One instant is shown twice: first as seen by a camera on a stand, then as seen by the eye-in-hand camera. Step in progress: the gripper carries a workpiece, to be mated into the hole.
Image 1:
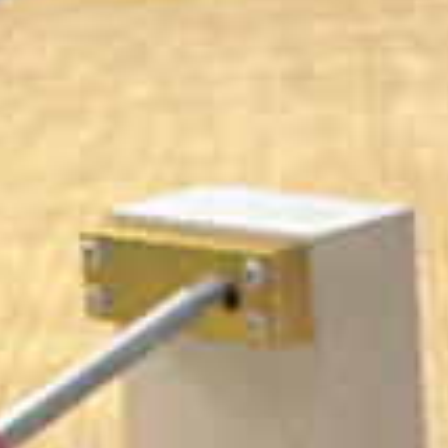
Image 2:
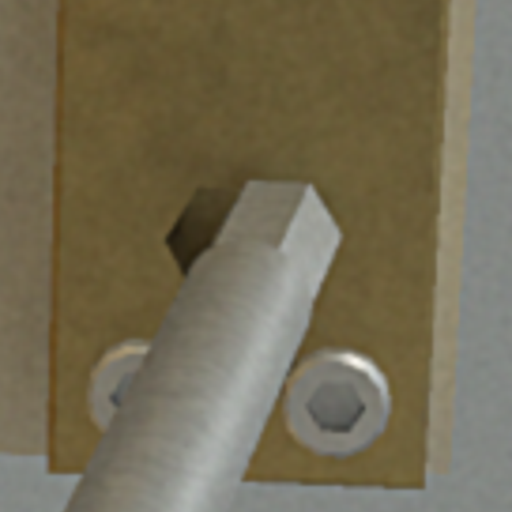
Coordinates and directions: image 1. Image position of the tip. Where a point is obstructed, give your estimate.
(214, 288)

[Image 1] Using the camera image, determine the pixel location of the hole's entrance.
(230, 299)

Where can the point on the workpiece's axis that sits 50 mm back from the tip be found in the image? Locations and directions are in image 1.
(84, 379)

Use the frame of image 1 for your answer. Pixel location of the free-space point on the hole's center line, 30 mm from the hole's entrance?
(132, 327)

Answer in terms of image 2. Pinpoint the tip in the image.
(281, 229)

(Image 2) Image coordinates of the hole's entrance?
(228, 242)

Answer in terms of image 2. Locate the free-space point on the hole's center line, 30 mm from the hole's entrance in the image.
(214, 372)

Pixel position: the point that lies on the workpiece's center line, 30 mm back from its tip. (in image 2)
(170, 461)

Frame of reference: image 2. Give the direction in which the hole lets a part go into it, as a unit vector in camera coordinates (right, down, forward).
[0.10, -0.24, 0.97]

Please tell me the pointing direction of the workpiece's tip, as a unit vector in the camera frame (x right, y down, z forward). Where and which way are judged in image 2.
[0.26, -0.41, 0.87]

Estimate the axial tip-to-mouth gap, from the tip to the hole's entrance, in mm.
3.1 mm

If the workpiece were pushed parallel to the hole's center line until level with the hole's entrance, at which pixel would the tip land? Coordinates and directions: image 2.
(281, 218)

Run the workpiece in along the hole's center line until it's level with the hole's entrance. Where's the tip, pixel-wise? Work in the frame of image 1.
(224, 285)

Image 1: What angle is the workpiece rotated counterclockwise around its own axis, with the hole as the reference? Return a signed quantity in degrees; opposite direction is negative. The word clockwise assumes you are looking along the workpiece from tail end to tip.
2

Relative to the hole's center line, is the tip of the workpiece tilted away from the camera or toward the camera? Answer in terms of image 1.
Away

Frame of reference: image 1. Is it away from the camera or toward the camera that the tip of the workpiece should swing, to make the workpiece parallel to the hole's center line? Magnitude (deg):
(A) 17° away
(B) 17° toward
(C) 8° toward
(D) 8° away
C

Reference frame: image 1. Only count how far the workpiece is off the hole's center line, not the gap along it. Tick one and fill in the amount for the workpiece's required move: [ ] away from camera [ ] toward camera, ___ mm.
Toward camera, 0.6 mm

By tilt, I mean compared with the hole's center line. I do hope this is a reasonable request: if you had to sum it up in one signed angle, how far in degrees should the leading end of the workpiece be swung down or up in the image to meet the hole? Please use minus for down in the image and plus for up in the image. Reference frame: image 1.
-12°

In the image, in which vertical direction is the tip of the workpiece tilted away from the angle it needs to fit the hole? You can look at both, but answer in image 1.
Up
